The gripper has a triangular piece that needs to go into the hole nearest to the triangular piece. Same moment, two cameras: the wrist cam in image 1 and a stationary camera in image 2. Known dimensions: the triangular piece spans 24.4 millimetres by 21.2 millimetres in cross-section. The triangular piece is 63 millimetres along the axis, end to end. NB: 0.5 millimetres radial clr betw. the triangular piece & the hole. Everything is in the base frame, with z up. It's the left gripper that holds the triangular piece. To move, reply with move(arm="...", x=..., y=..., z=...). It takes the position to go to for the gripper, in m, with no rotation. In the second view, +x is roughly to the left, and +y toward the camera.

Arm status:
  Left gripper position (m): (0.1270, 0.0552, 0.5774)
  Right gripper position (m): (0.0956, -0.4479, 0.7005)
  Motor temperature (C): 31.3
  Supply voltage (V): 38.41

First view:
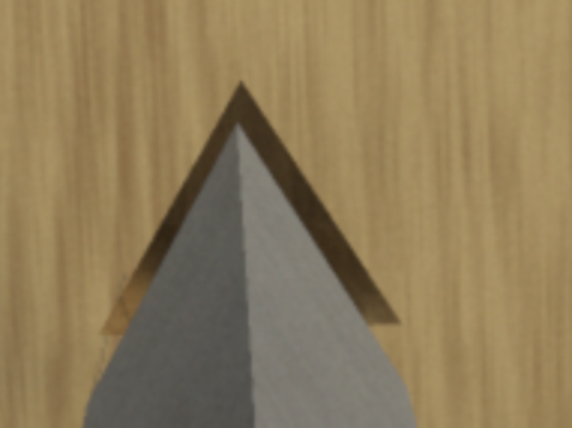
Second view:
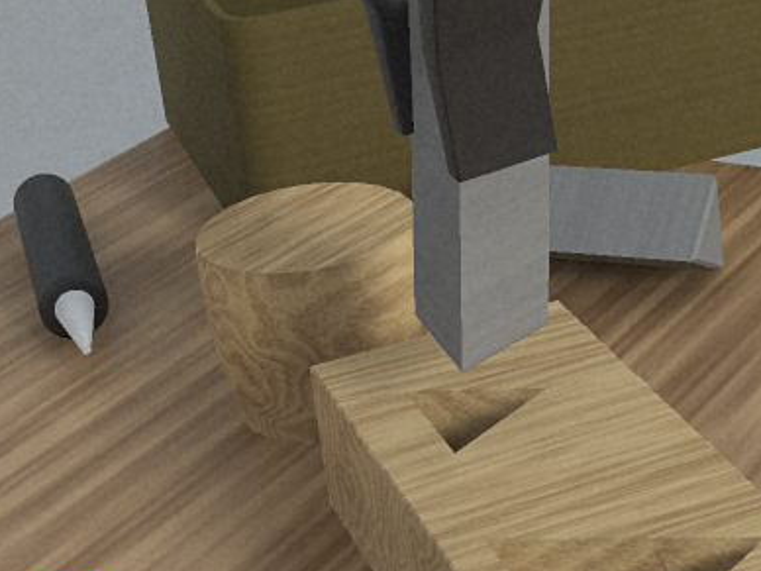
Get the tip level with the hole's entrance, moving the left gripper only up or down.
move(arm="left", x=0.1270, y=0.0552, z=0.5643)
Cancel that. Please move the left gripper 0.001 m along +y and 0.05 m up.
move(arm="left", x=0.1270, y=0.0562, z=0.6274)
